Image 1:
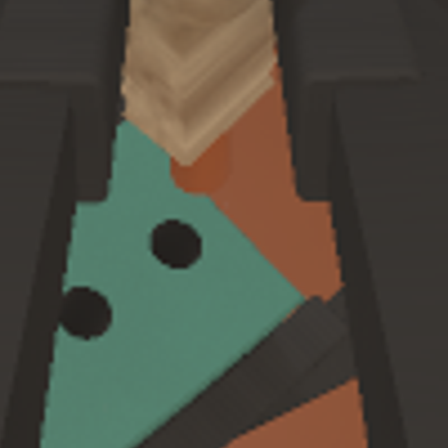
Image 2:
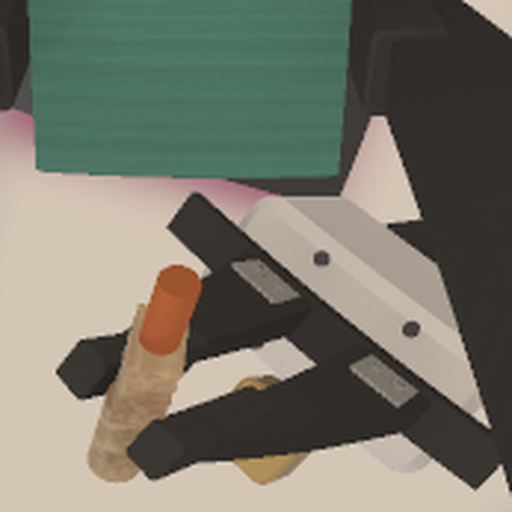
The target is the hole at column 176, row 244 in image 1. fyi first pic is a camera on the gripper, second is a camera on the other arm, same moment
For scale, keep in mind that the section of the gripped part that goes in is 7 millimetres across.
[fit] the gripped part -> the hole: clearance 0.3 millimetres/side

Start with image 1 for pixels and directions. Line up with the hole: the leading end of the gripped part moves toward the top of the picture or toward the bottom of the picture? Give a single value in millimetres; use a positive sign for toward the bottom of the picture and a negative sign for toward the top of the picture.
-3.1

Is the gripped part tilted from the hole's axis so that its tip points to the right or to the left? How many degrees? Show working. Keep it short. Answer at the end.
Tip at (200, 170)
30 mm back along its center line: (198, 31)
If it were straight, that would be at (294, 31)
The difference has a component of 92.3 px to the left
At about 9.86 px/mm, that's 92.3 / 9.86 = 9.4 mm
Its back end leans asin(9.4 / 30) = 18° that way, so its tip points to the right
Answer: right, 18 degrees

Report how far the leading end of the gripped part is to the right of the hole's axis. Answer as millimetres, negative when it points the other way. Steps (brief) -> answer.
Tip at (200, 170), hole at (176, 244)
Gap along the axis ≈ 27.4 mm
Pushed straight in, it lands at (137, 259)
Its miss has a component of 39.1 px to the left
Scale that way ≈ 7.16 px/mm
Offset = 39.1 / 7.16 = 5.5 mm
Answer: -5.5
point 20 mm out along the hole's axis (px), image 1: (223, 180)
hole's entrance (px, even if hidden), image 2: (193, 145)
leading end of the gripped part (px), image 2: (180, 281)
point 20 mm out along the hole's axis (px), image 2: (190, 266)
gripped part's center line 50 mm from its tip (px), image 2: (128, 424)
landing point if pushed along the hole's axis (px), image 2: (181, 125)

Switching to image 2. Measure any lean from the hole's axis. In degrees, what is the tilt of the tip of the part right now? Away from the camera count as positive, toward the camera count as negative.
-15°

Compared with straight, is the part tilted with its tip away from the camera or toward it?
It's tilted with its tip toward the camera.
